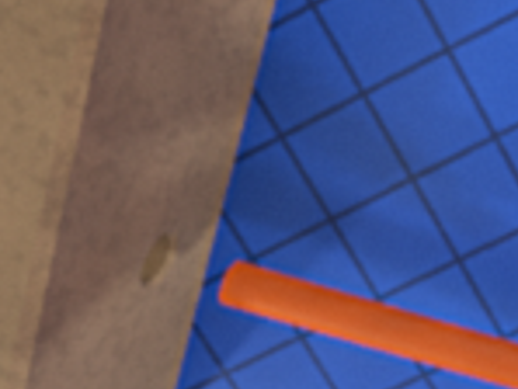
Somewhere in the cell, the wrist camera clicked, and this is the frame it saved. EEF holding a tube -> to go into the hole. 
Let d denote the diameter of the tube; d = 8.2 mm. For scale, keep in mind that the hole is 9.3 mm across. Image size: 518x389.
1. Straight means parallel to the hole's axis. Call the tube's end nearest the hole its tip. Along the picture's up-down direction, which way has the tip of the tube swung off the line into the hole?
Downward
